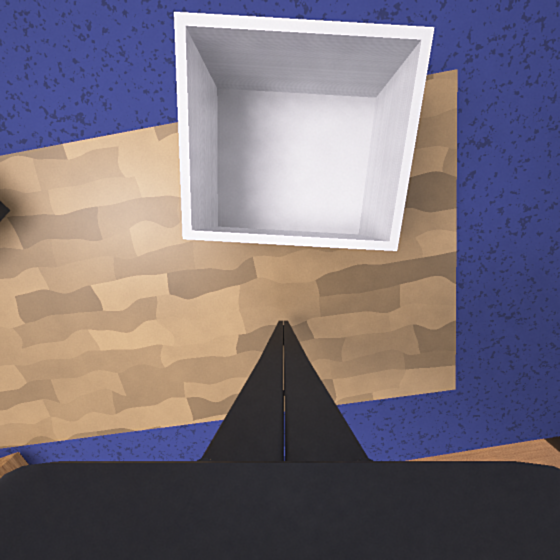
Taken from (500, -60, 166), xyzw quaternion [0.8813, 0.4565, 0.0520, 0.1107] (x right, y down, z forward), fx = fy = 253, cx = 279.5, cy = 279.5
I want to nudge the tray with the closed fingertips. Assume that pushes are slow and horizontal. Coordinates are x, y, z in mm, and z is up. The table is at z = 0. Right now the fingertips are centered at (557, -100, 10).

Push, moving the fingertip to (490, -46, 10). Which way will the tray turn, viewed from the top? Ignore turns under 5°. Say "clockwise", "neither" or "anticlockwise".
neither
